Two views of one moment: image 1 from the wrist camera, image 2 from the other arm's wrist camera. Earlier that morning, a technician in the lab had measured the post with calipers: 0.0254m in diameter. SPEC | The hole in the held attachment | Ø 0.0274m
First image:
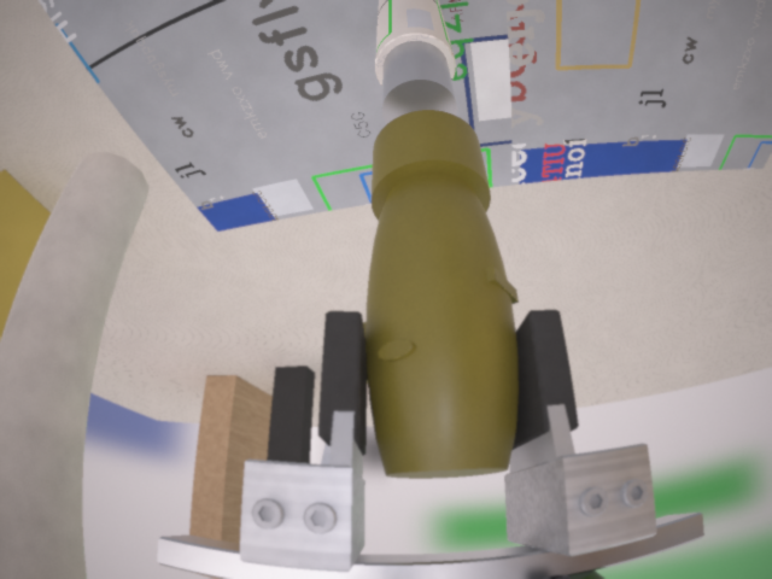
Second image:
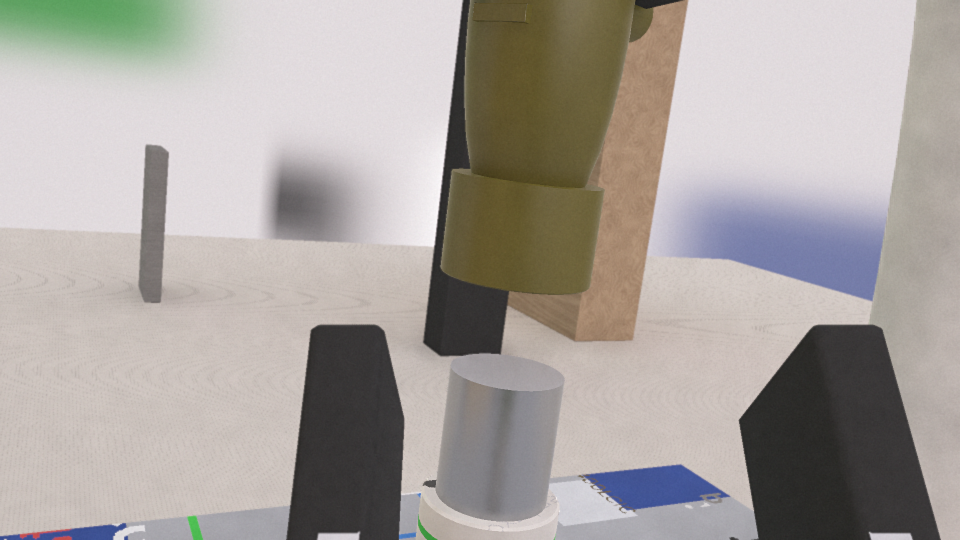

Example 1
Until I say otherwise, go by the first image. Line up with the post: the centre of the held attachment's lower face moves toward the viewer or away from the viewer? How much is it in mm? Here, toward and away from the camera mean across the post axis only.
0.6 mm toward
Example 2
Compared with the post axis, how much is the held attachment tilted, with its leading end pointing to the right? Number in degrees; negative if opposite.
0.0
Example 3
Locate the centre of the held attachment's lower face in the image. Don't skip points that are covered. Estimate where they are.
(426, 152)
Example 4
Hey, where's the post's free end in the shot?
(419, 110)
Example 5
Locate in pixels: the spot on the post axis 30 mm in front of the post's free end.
(425, 171)
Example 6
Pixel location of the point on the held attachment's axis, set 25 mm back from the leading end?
(432, 214)
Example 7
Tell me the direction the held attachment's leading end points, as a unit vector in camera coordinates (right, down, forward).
[0.00, -0.86, 0.51]
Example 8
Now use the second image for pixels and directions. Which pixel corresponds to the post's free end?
(507, 371)
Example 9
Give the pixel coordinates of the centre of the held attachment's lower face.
(515, 276)
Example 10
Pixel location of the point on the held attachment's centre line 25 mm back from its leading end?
(530, 161)
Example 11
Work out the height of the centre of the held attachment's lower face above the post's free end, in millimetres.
21.2
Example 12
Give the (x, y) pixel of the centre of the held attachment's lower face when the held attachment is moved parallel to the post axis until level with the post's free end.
(502, 370)
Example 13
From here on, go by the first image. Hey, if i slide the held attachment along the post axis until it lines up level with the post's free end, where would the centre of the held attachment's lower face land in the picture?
(422, 111)
